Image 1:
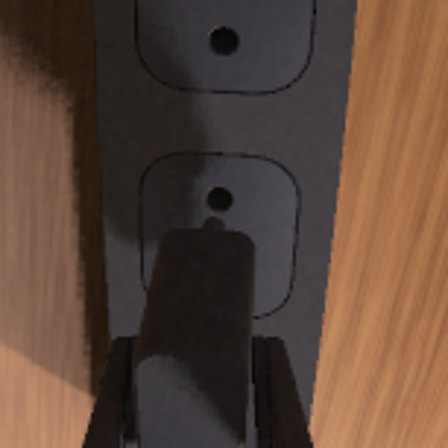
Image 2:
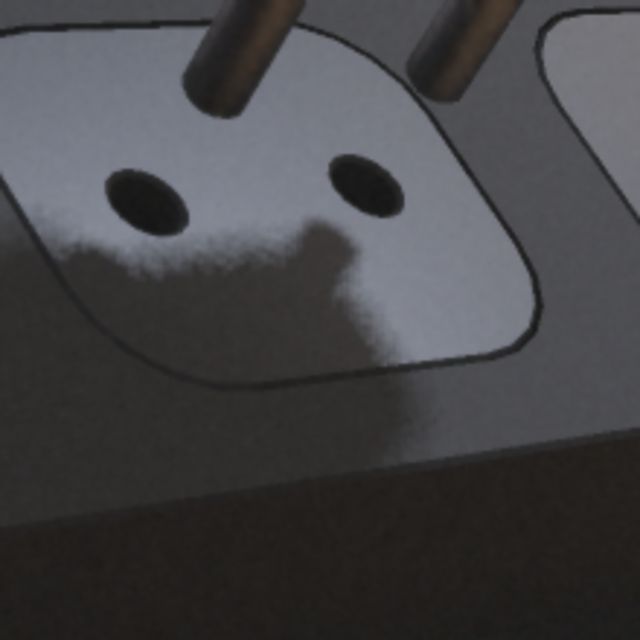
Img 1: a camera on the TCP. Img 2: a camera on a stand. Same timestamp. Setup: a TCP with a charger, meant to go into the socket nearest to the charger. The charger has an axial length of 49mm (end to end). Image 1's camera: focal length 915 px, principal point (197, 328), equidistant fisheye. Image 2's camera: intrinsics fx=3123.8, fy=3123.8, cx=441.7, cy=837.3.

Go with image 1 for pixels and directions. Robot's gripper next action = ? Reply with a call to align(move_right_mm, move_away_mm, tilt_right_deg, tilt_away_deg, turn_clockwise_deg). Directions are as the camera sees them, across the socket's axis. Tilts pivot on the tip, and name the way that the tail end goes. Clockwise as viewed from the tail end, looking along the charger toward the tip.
align(0.1, 0.0, 0, 0, 1)
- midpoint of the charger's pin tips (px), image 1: (213, 267)
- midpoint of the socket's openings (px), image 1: (217, 240)
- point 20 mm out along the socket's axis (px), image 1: (210, 299)
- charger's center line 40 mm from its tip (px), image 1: (194, 410)
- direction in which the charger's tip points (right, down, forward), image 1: [0.09, -0.62, 0.78]
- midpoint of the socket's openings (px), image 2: (260, 194)
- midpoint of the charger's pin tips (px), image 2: (323, 91)
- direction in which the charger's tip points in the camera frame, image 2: [-0.46, 0.56, 0.69]
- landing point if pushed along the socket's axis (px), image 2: (260, 195)
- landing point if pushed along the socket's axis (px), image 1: (217, 240)

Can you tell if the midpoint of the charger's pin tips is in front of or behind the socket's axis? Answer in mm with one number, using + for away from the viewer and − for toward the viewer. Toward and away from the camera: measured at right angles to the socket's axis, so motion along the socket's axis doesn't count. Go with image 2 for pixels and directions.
-0.1
